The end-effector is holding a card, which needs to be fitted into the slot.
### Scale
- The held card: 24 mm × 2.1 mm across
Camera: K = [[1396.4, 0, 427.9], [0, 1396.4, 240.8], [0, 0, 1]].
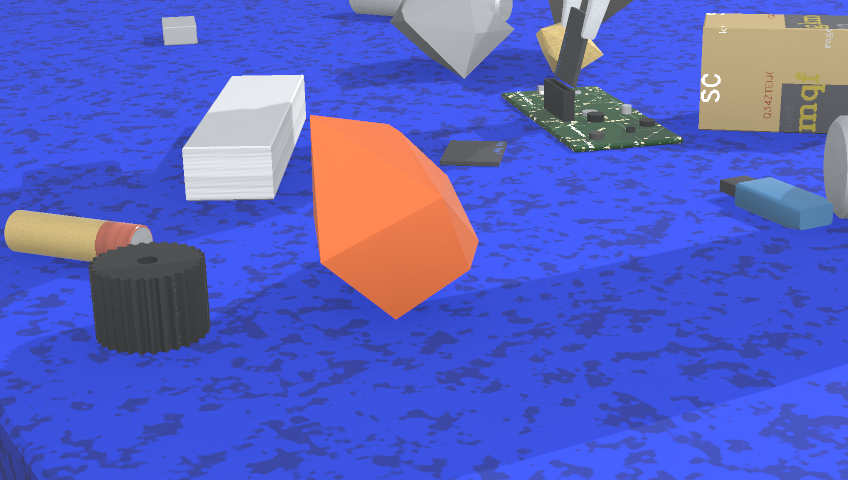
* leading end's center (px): (564, 81)
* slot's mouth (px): (559, 84)
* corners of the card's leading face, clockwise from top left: (554, 75), (558, 76), (576, 87), (571, 86)
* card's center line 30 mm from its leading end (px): (581, 15)
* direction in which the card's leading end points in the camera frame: [-0.21, 0.94, 0.27]
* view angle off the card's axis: 82 degrees
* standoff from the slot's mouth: 1.6 mm
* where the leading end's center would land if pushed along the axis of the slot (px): (564, 85)

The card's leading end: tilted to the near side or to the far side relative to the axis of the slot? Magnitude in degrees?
near side, 5 degrees

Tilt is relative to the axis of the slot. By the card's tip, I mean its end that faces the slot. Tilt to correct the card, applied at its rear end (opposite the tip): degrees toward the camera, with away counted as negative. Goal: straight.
5°

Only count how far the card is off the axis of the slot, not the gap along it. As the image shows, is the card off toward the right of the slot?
Yes

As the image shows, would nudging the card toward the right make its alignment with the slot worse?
Yes

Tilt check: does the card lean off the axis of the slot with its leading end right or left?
left

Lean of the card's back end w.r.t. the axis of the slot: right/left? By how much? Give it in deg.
right, 13 degrees
